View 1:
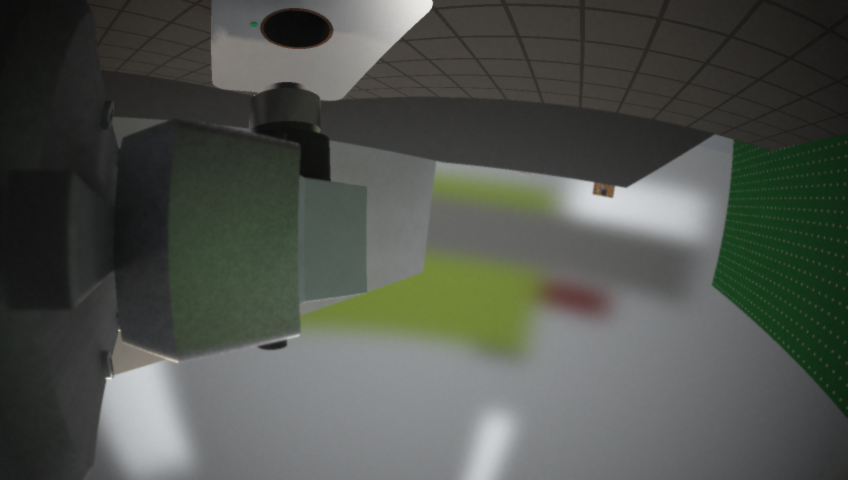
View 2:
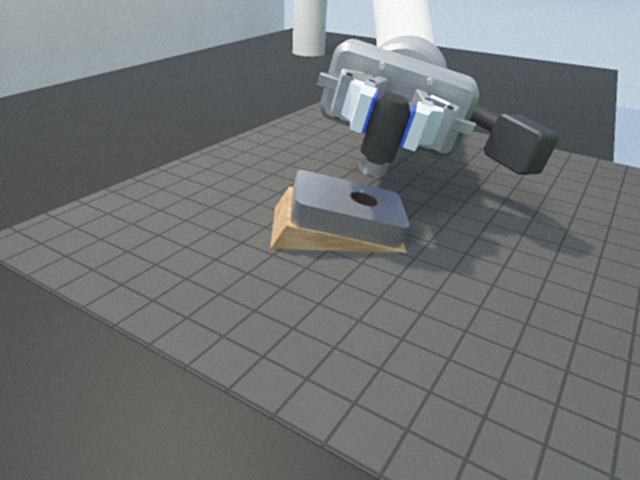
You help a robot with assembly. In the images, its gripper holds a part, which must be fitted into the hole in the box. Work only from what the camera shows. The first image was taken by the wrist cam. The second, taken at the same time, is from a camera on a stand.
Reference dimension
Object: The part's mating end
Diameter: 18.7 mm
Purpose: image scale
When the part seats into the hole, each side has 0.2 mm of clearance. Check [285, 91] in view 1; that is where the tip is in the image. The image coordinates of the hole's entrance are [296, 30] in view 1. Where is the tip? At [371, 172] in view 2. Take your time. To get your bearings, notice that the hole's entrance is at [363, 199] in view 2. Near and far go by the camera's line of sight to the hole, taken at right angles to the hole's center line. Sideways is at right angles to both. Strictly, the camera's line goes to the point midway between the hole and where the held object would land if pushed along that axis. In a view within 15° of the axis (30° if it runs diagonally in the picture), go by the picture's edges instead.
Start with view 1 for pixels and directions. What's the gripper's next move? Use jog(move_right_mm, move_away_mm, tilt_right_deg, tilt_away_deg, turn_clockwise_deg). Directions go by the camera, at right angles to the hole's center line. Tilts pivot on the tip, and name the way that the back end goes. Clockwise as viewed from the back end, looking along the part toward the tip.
jog(0.4, -0.9, -5, -2, 0)

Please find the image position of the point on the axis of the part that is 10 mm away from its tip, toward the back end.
[284, 127]

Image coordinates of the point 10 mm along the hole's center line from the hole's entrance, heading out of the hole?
[291, 59]

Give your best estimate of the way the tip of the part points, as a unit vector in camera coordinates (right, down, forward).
[-0.06, -1.00, -0.07]

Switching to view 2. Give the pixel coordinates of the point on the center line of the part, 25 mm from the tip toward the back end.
[382, 138]

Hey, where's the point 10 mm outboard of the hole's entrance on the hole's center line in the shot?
[368, 186]

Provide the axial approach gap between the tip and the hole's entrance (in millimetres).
19.6

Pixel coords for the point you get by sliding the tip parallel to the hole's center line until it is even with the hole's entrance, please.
[362, 198]

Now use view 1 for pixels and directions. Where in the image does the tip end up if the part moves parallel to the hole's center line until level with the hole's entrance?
[294, 31]
